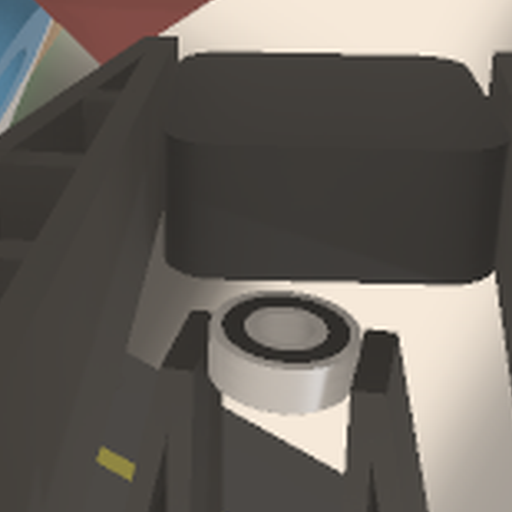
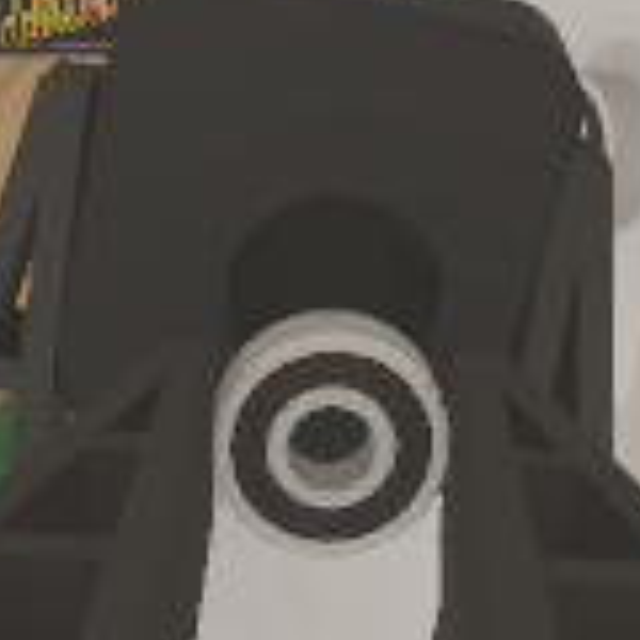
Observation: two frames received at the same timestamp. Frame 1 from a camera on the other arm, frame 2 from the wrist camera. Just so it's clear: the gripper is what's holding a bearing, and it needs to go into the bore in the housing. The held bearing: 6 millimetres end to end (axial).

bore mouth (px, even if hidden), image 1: (297, 228)
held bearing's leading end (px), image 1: (286, 327)
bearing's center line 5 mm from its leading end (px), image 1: (282, 362)
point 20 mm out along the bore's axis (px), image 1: (291, 371)
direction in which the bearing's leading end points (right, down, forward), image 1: [0.06, -0.89, -0.45]
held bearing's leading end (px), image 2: (327, 422)
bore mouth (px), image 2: (333, 305)
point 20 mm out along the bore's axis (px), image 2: (328, 392)
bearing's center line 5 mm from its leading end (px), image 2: (330, 443)
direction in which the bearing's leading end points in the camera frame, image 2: [0.03, -0.43, 0.90]
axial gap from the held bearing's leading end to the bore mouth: 10.6 mm
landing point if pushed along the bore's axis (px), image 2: (329, 375)
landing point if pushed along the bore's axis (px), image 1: (289, 248)
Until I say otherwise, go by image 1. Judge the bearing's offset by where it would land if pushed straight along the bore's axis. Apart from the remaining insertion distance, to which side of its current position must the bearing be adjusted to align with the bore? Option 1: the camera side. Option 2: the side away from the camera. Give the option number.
2
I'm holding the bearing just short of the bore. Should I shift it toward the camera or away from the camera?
I should shift it away from the camera.
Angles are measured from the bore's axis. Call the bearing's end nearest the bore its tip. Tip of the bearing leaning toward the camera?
Yes
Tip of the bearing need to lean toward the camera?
No
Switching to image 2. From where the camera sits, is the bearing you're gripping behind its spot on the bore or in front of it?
Behind
